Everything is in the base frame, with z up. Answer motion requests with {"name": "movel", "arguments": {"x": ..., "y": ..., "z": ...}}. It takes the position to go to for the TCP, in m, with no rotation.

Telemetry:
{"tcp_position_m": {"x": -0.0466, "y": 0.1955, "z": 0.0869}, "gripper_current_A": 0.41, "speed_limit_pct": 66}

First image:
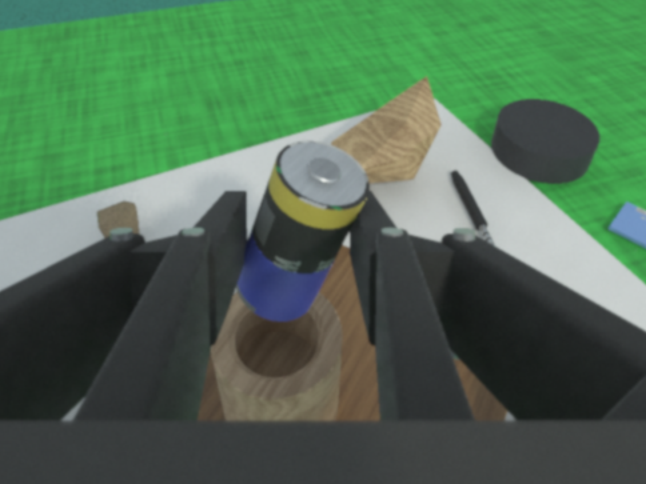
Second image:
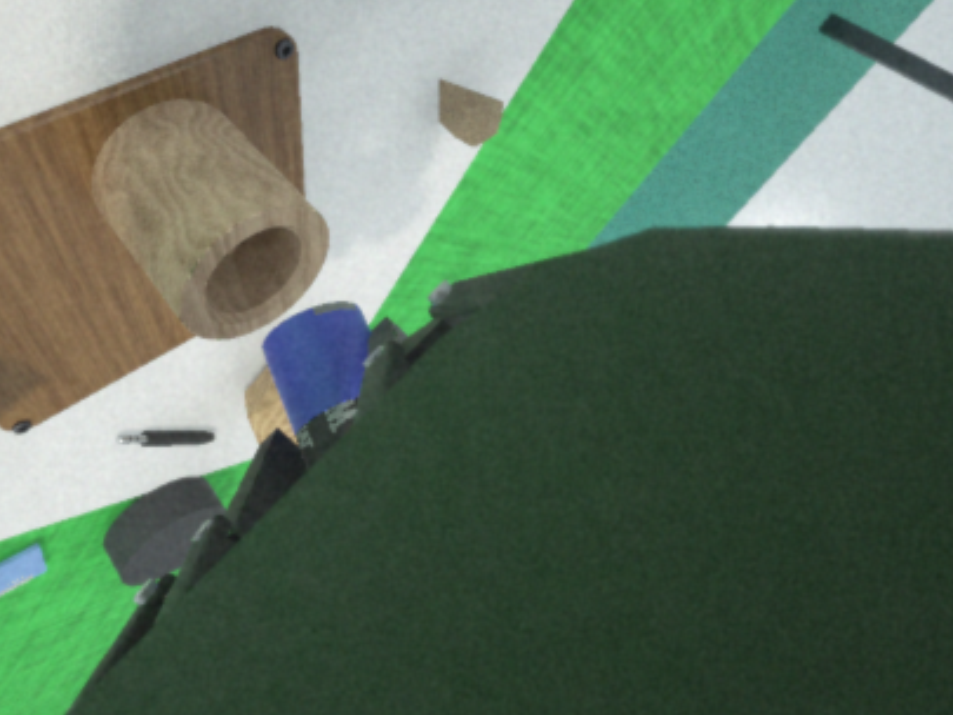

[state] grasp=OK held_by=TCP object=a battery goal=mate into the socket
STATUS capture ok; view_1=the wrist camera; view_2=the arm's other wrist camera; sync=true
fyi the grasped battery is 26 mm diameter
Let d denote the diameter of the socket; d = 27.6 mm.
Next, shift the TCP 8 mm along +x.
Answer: {"name": "movel", "arguments": {"x": -0.0386, "y": 0.1955, "z": 0.0869}}
